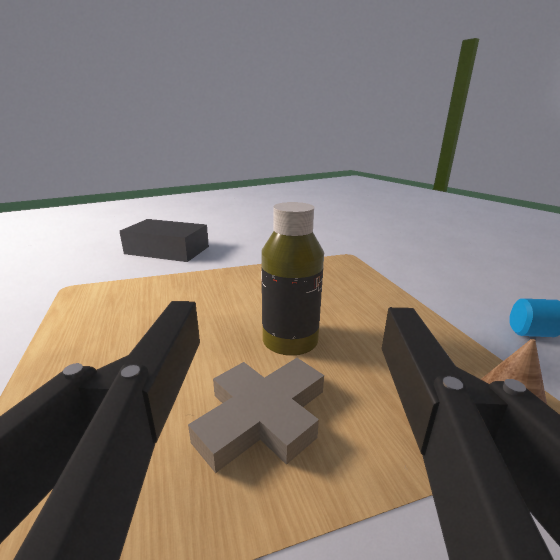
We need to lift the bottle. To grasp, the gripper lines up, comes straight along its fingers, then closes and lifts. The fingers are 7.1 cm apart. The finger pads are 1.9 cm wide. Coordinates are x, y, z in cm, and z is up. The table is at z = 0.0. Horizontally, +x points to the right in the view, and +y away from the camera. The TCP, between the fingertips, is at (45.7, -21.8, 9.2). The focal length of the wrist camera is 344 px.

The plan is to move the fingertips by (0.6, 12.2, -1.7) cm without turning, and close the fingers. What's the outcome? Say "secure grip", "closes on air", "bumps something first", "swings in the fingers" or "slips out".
secure grip
